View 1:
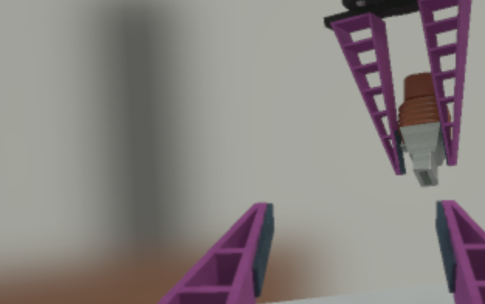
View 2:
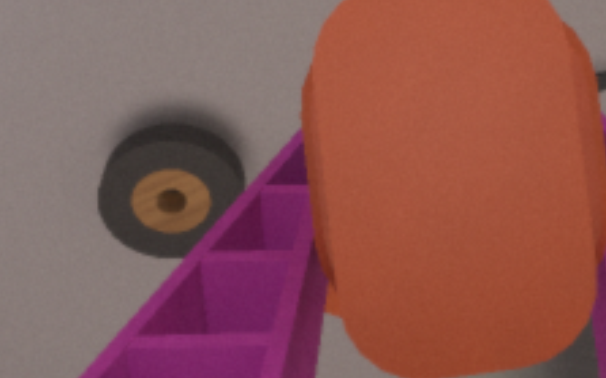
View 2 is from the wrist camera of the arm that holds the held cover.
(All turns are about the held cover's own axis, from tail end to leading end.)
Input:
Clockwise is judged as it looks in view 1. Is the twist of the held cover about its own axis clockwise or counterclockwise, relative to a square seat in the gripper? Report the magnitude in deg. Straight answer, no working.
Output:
clockwise, 6°
